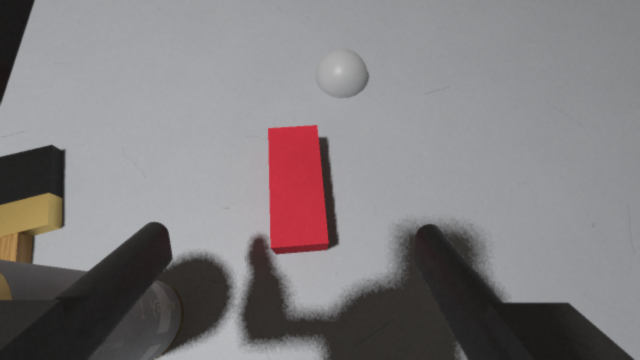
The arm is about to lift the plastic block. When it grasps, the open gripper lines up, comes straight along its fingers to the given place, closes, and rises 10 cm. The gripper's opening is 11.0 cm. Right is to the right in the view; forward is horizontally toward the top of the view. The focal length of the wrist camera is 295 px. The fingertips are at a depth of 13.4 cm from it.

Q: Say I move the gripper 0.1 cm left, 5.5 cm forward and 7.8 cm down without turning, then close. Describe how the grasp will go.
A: It's held firmly, and lifts cleanly.

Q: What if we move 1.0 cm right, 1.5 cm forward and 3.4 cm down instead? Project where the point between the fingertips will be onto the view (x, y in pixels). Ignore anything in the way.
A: (315, 228)

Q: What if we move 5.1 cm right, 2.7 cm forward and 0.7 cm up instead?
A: (402, 183)

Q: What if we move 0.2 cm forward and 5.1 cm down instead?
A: (299, 256)

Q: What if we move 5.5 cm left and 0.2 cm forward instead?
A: (171, 240)

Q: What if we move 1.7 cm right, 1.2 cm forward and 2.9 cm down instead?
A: (328, 232)

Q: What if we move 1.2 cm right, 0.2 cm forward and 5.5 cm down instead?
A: (319, 256)

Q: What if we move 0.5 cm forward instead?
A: (294, 232)

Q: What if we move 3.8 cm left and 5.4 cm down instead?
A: (238, 259)
